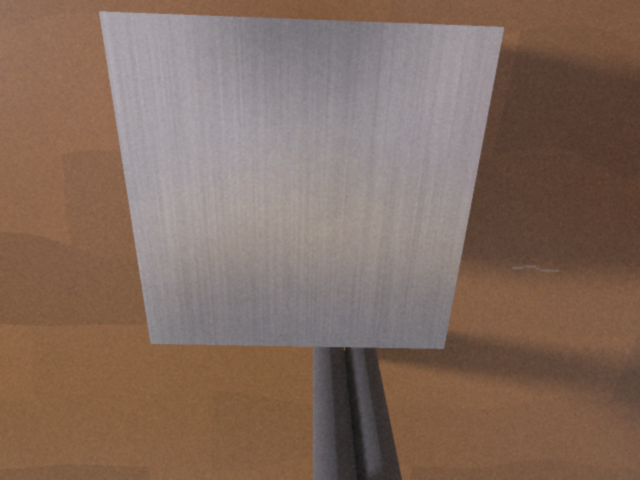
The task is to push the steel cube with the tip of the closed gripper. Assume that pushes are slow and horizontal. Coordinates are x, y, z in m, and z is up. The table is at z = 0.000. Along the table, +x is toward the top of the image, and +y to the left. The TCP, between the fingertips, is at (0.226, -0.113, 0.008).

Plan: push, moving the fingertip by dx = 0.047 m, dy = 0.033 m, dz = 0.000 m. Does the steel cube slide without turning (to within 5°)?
No.

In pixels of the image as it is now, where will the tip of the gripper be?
(192, 177)

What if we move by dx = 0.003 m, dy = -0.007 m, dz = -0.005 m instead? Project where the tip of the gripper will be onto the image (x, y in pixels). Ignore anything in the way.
(370, 331)

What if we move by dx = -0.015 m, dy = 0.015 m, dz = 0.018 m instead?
(284, 457)
